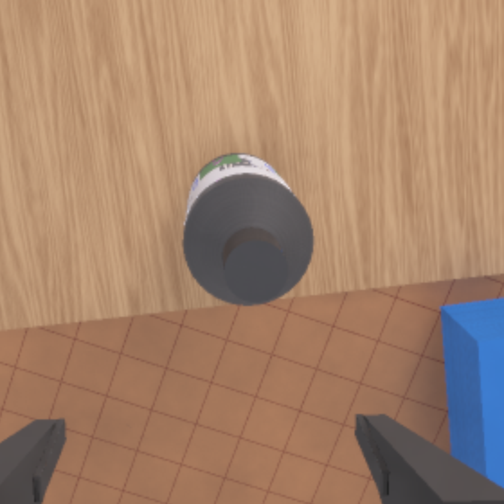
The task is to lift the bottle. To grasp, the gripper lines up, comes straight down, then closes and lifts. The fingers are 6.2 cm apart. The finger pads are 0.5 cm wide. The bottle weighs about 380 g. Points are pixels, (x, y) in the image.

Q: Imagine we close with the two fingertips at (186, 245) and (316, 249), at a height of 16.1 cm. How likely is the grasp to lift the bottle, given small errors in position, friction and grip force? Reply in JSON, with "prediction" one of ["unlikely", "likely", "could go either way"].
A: {"prediction": "likely"}
